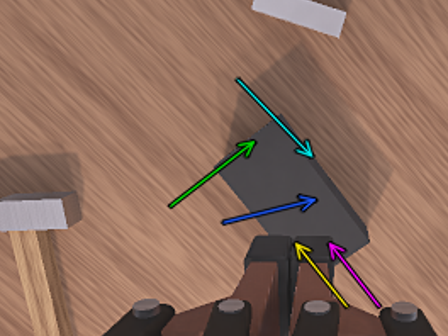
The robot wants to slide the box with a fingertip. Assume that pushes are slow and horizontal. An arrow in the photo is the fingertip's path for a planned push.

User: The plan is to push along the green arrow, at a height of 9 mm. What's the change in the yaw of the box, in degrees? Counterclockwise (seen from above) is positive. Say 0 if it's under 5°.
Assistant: -32

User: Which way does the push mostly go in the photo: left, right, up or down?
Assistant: right

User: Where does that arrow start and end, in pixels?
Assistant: From [170, 206] to [253, 142]
